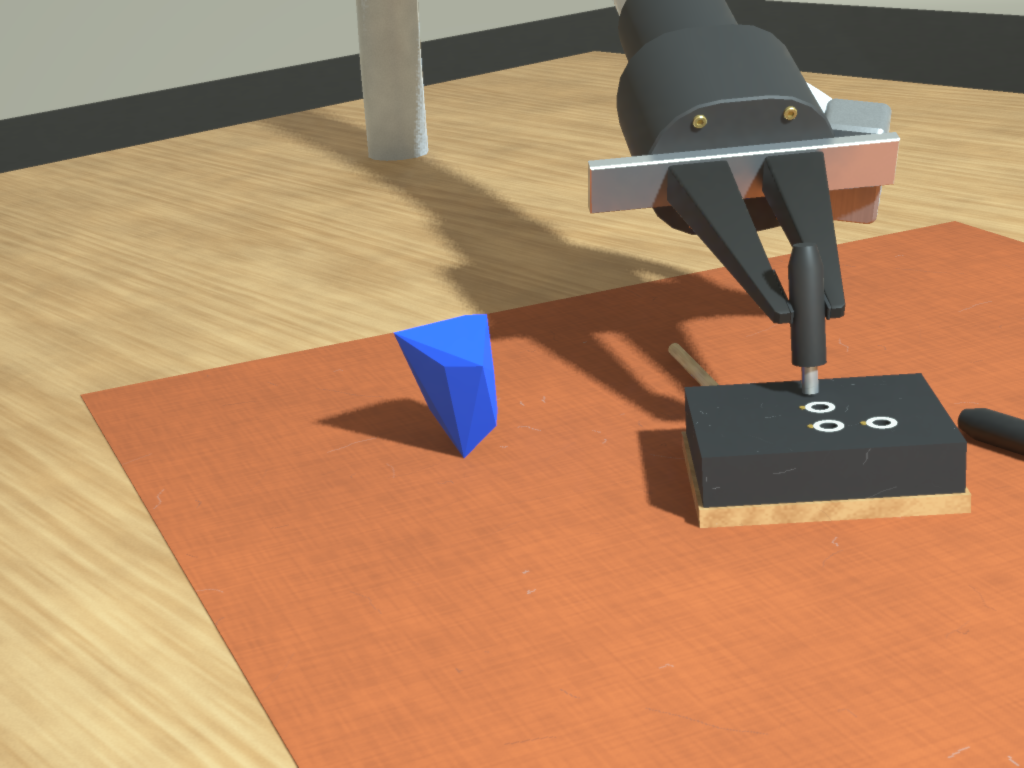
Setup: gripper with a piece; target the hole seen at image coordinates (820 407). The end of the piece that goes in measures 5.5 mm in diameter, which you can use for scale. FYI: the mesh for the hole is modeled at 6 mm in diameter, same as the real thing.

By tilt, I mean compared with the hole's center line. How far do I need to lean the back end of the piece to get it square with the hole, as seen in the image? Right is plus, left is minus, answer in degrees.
2°
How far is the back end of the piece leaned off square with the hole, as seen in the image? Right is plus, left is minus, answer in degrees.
-2°
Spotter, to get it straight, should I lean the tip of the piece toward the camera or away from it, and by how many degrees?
Away from the camera, 5°
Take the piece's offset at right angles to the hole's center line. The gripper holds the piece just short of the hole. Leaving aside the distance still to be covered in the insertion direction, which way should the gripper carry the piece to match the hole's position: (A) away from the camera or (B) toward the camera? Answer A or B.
B
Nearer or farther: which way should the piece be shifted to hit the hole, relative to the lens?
Nearer
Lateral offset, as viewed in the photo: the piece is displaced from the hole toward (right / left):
Left
